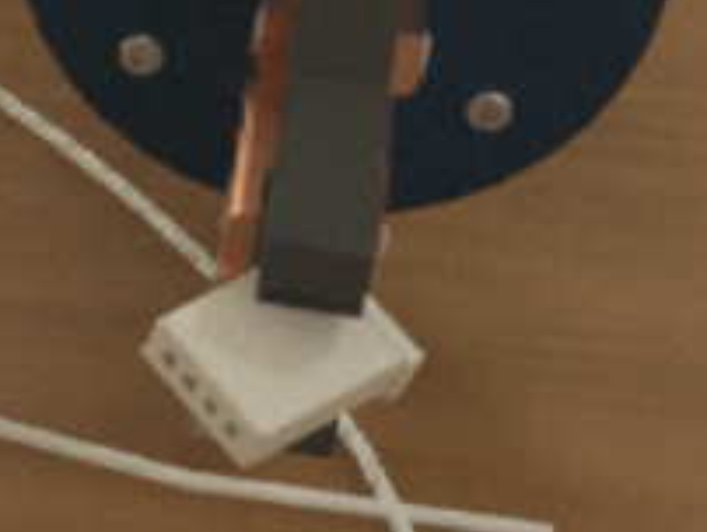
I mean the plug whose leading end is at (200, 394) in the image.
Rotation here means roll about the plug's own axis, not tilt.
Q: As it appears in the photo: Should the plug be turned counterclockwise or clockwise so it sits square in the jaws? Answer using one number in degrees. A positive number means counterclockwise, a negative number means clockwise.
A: 17.8
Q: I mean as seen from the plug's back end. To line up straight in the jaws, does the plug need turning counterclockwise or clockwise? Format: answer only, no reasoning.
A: Clockwise
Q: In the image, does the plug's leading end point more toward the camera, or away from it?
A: Toward
